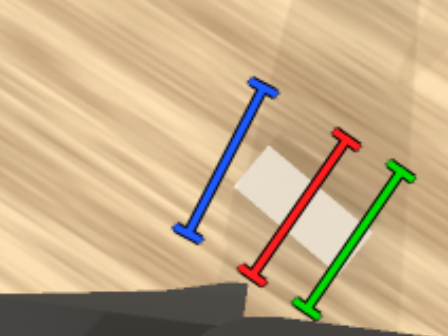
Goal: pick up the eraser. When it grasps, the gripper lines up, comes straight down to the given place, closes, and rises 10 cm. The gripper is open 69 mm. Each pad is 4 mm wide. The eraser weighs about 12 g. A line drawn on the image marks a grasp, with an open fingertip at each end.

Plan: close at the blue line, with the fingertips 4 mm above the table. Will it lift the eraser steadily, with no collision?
No.
